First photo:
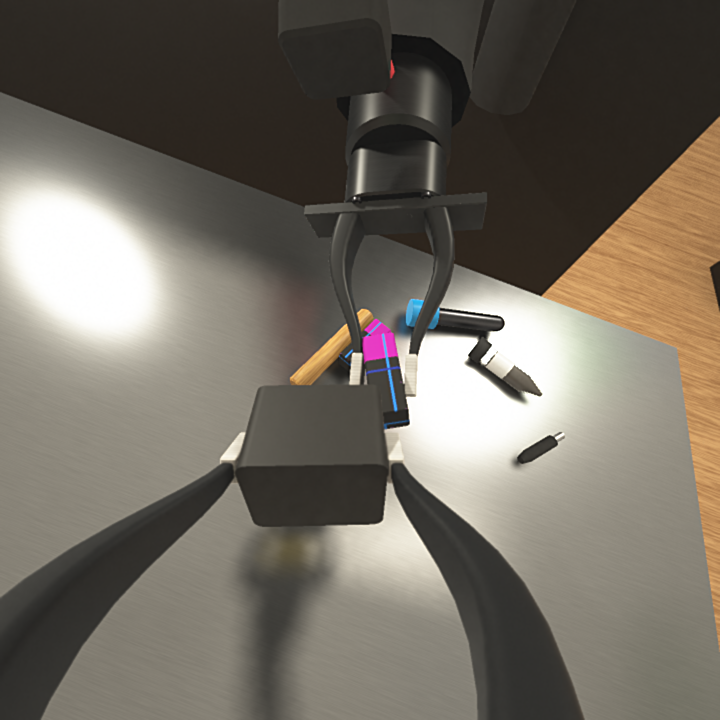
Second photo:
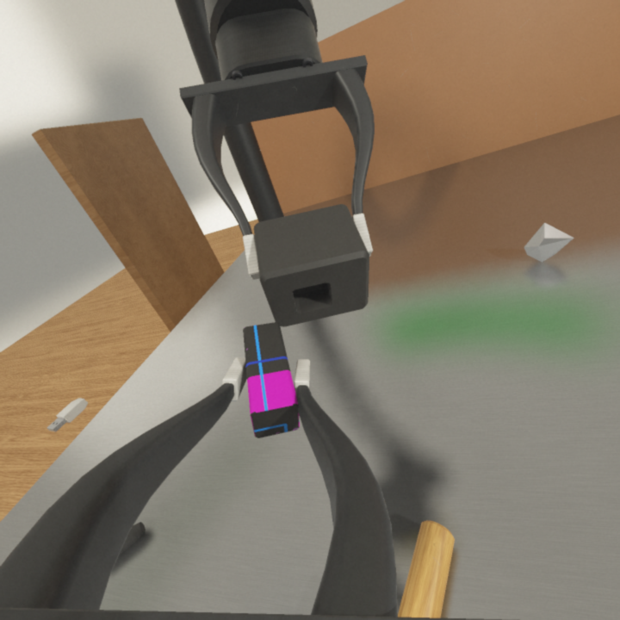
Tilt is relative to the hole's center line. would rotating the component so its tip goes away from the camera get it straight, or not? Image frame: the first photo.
no

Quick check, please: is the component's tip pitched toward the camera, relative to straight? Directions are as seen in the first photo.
No

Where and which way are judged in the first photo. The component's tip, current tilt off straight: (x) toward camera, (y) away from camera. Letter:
y

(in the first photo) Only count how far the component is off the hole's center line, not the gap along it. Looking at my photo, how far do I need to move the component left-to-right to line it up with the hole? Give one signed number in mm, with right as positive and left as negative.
-25.0 mm

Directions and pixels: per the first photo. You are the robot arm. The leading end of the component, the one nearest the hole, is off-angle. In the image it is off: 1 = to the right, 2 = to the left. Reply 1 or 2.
1

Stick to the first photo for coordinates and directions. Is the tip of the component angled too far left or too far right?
Too far right

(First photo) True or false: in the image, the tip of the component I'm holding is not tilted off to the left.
True

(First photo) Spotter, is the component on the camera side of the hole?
No

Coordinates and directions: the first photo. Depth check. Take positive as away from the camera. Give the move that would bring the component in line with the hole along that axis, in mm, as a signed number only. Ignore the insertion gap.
-11.2
